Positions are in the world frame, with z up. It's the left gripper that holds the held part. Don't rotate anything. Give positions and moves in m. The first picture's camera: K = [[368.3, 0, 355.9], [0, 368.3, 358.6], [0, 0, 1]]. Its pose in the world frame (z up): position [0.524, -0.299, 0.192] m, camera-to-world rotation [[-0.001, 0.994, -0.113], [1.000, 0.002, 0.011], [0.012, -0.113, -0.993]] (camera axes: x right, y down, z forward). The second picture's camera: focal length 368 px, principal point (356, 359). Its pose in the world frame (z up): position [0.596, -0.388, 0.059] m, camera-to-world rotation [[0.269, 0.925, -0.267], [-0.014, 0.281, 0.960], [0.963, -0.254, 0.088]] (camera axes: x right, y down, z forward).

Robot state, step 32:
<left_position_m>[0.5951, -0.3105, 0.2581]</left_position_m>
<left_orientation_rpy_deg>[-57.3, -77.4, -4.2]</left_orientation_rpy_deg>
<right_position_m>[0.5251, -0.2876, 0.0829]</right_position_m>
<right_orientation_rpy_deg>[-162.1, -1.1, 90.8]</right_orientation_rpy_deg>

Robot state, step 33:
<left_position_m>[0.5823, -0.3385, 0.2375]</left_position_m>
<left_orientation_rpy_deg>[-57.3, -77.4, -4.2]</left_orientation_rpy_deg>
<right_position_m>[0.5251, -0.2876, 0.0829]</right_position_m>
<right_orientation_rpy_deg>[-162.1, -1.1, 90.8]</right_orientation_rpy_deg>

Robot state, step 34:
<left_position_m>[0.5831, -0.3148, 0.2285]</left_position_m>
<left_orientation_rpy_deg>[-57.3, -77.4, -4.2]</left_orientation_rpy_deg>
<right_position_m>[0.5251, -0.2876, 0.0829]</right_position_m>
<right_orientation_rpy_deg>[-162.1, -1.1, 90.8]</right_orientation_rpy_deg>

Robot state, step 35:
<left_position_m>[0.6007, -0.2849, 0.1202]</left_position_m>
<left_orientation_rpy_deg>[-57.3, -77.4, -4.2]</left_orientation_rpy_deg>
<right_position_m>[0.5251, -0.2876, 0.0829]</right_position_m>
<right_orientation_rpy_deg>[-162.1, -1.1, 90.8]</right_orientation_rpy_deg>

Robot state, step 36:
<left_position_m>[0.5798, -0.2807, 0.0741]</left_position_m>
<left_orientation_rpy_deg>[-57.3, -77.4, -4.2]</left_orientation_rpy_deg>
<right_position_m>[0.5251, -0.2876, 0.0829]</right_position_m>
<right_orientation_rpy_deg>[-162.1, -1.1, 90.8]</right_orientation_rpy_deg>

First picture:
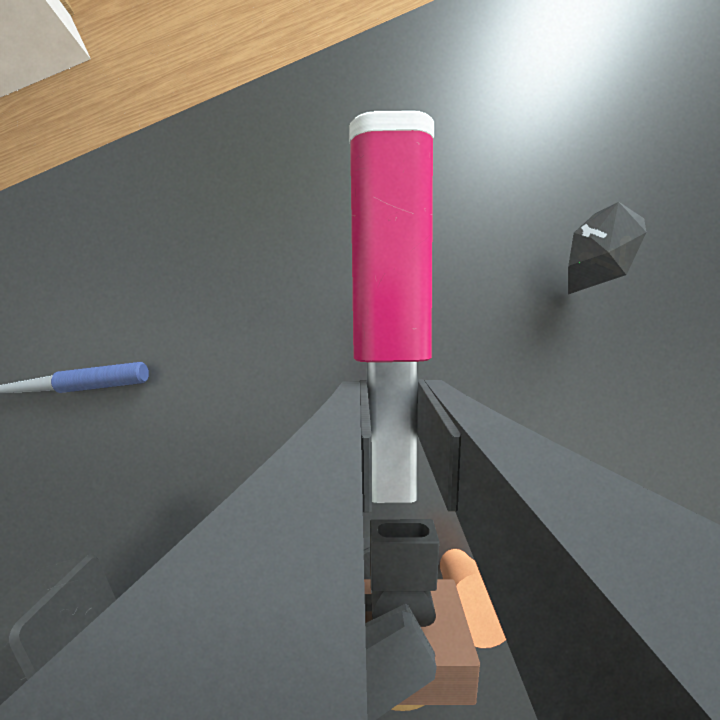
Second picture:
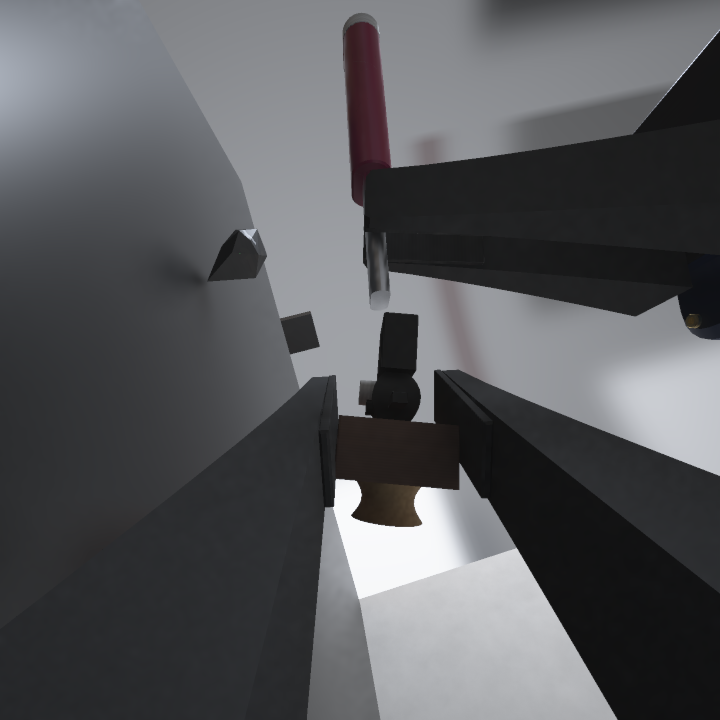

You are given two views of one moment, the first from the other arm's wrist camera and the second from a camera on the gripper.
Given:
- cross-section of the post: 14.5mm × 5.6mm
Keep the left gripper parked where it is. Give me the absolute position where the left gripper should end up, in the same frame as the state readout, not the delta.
[0.5798, -0.2807, 0.0741]
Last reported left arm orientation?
[-57.3, -77.4, -4.2]
